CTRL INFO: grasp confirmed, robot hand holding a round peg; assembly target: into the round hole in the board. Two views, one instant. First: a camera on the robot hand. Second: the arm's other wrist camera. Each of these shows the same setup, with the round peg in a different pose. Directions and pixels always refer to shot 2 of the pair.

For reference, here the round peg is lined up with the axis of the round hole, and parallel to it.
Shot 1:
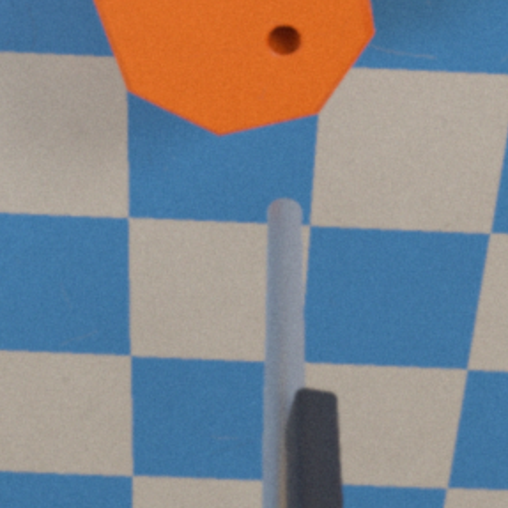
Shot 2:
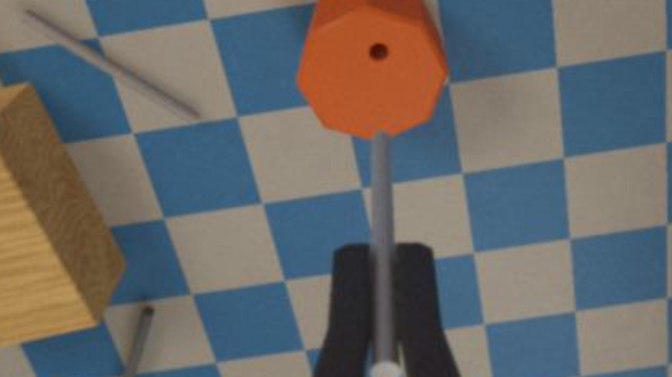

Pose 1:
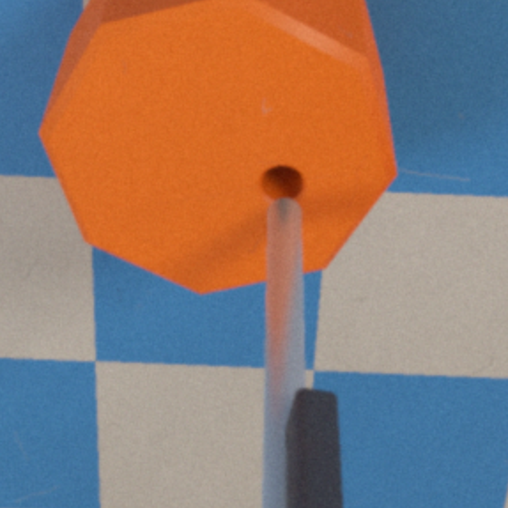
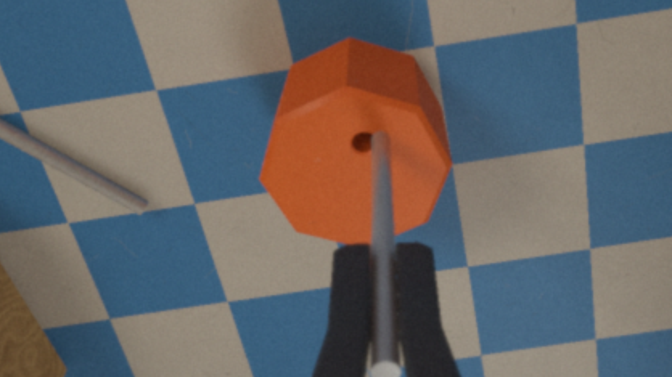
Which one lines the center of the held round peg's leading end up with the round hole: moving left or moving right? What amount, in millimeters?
4 mm left

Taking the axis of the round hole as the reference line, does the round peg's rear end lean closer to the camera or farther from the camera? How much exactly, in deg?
0.0°

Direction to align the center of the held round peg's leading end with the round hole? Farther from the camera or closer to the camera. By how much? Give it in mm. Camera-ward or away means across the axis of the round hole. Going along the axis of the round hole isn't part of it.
1 mm farther

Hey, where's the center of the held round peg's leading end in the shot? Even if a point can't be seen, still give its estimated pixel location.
(380, 139)

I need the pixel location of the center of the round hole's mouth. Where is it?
(364, 143)

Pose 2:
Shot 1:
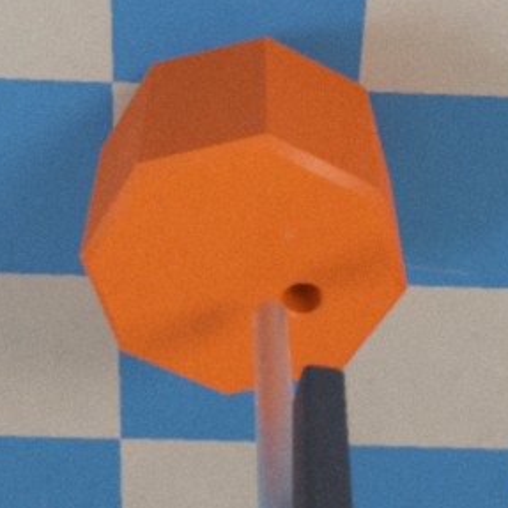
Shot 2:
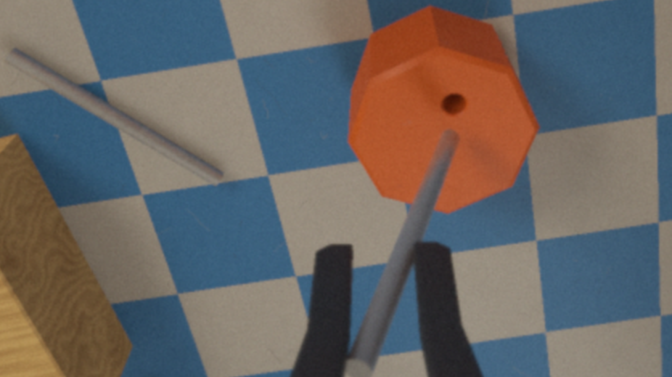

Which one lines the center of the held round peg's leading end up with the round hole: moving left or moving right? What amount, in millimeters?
2 mm right

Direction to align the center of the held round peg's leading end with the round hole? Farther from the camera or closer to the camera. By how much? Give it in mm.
4 mm closer

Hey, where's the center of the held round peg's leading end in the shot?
(450, 137)

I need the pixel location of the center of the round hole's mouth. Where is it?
(454, 105)

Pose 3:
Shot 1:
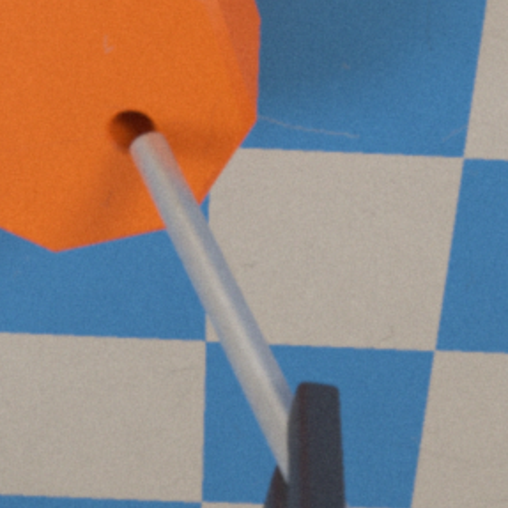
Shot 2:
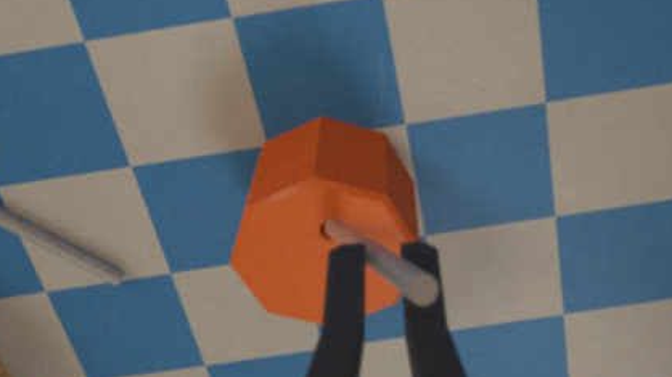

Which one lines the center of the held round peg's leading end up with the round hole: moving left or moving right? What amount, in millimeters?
0 mm

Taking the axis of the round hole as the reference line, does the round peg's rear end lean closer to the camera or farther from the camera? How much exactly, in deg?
31.4° closer

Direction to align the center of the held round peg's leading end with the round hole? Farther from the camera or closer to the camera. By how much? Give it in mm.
2 mm farther

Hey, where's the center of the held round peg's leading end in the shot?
(333, 227)

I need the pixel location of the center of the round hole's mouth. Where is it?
(332, 230)

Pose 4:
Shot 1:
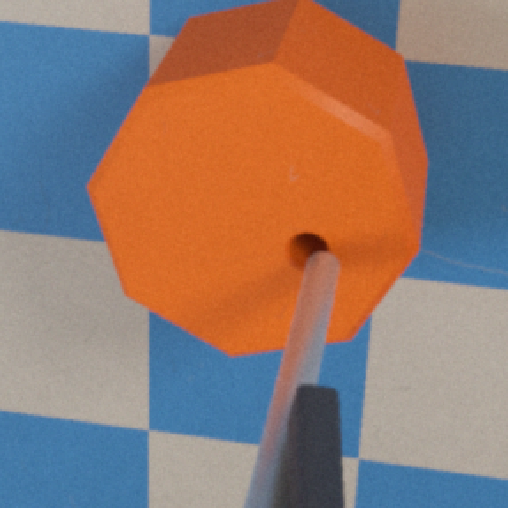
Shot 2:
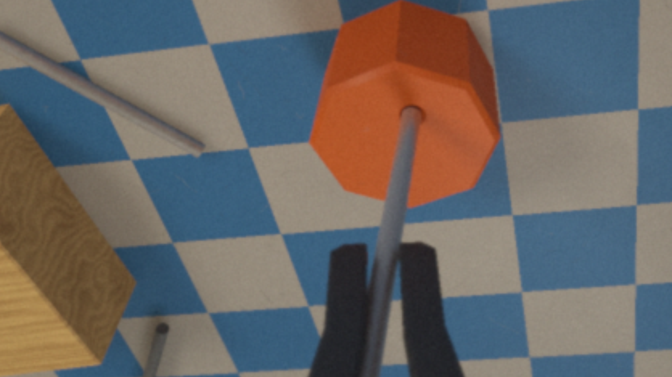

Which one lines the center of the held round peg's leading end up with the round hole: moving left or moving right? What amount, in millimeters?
0 mm

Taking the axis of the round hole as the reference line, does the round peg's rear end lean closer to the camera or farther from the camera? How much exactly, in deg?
0.5° farther

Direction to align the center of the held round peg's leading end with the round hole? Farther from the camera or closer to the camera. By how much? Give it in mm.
2 mm farther

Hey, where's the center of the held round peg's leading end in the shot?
(411, 115)

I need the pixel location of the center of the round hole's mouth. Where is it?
(412, 115)
